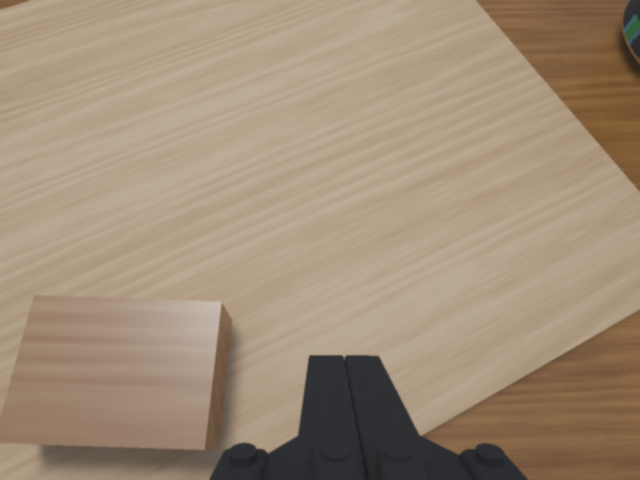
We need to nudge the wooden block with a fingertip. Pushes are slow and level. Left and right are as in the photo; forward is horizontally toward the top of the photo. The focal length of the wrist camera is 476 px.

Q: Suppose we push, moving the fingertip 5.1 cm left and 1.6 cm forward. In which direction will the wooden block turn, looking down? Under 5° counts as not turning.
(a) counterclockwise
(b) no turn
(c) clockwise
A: a
